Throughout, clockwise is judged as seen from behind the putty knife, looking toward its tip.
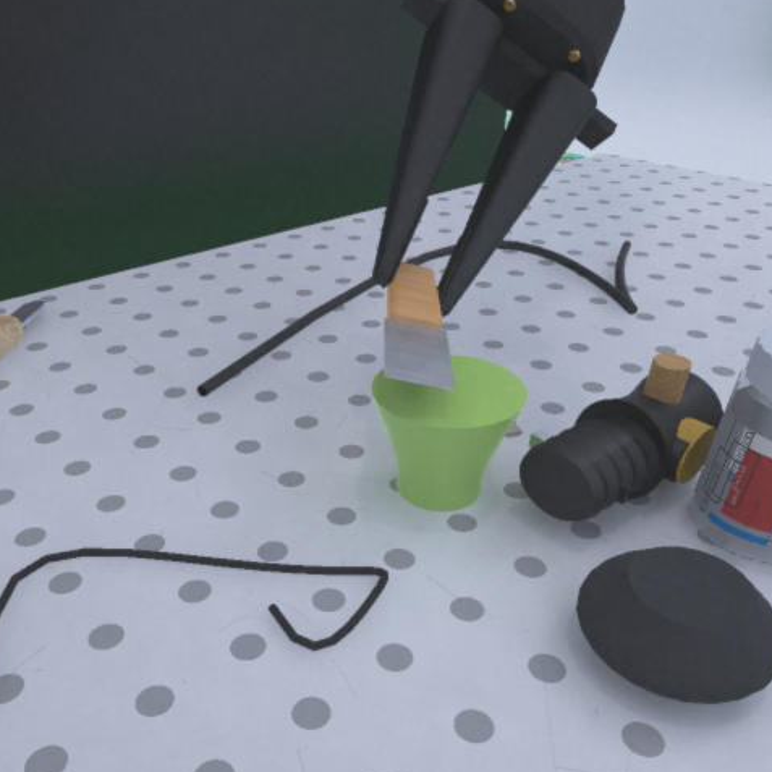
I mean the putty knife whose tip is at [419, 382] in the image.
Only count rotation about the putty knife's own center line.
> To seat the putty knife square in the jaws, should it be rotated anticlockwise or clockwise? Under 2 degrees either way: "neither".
anticlockwise
